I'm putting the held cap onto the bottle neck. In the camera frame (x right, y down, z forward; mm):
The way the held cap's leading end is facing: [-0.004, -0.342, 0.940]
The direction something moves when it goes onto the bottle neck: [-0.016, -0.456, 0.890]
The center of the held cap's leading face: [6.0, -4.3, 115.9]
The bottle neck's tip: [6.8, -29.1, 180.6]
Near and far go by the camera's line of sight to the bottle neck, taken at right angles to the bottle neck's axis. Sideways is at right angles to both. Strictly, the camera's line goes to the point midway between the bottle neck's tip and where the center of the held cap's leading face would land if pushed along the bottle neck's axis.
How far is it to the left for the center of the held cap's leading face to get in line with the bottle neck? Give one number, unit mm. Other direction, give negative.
-0.7
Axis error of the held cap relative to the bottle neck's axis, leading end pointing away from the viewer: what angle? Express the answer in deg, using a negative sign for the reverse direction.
7
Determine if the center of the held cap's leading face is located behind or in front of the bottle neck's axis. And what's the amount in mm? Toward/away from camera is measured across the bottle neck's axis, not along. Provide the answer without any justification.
7.6 mm in front
